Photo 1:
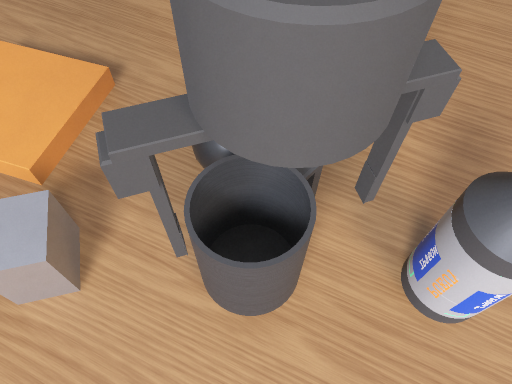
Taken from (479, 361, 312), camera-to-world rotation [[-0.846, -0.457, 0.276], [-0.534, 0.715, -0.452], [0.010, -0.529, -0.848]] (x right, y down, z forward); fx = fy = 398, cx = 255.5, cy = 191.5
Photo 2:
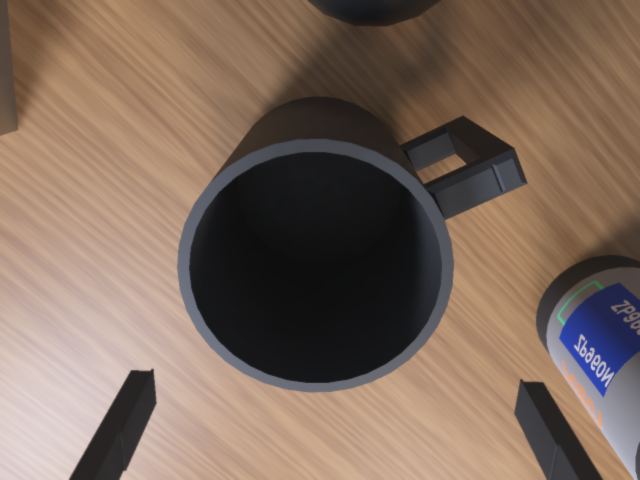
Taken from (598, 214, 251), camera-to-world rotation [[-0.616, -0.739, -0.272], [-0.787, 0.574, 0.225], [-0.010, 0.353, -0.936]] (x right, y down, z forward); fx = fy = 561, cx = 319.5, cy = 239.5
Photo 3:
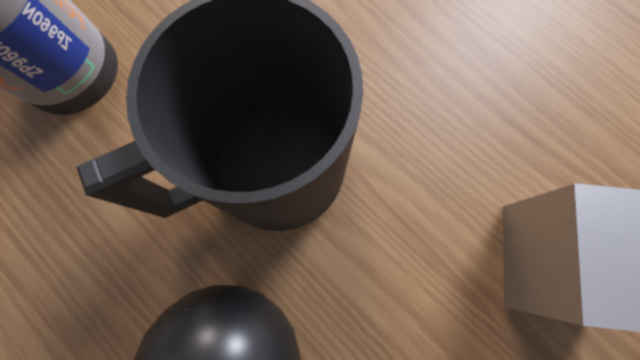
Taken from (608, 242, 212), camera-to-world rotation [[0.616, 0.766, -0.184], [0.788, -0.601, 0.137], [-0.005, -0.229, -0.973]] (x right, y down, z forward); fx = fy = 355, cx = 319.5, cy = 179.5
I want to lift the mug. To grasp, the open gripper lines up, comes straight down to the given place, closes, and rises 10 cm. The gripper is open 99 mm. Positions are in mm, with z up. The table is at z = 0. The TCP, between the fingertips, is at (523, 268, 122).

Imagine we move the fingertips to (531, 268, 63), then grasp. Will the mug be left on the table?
No
